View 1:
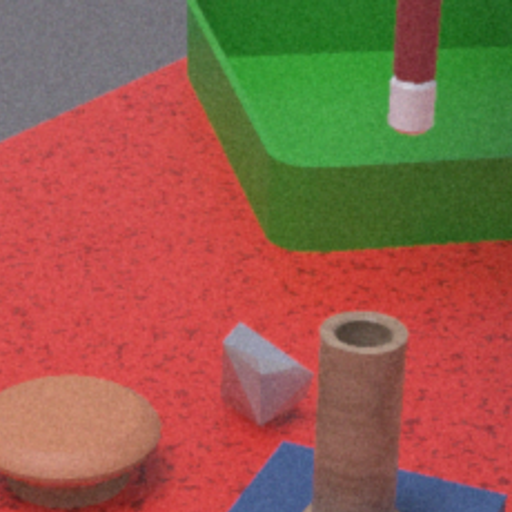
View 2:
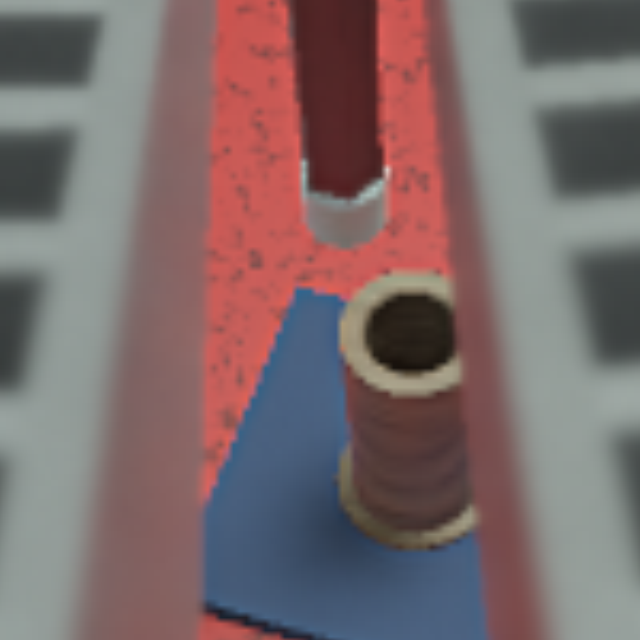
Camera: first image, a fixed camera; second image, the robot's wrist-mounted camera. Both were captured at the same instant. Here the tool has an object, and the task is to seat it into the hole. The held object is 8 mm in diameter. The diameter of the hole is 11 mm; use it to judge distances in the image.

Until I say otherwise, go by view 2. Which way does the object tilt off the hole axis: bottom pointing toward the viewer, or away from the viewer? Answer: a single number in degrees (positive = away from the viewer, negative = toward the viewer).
0

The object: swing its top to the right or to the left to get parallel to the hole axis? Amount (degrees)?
0 degrees

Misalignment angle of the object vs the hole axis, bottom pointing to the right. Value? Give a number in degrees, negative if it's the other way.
0

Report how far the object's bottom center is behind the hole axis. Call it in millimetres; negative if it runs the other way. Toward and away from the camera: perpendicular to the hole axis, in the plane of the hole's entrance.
-7

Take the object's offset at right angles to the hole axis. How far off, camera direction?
7 mm too close to the camera.
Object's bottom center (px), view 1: (410, 127)
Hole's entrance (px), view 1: (363, 332)
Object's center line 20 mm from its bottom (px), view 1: (418, 19)
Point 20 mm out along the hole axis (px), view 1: (369, 235)
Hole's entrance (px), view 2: (412, 331)
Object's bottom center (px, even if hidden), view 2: (346, 219)
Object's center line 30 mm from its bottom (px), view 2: (333, 38)
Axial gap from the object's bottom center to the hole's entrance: 38 mm
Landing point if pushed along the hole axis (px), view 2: (359, 388)
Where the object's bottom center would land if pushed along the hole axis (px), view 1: (397, 315)
